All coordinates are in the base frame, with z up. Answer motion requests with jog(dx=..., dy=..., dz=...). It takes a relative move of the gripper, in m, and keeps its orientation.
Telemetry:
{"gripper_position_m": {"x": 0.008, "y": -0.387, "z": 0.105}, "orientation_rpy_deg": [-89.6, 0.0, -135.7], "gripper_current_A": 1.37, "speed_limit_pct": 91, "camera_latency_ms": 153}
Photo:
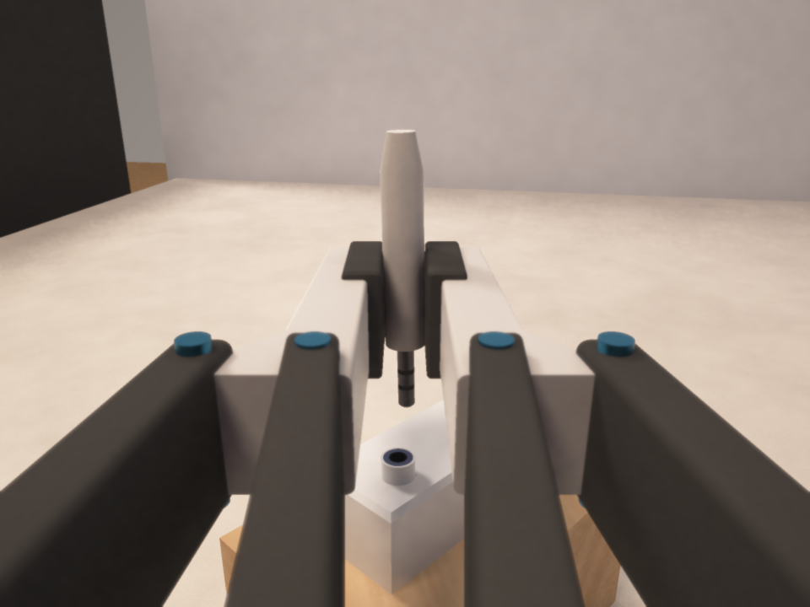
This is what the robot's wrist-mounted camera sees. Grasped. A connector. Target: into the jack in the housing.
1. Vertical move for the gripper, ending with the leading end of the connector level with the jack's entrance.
jog(dx=0.000, dy=0.000, dz=-0.012)
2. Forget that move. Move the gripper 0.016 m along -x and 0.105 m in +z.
jog(dx=-0.016, dy=0.000, dz=0.105)
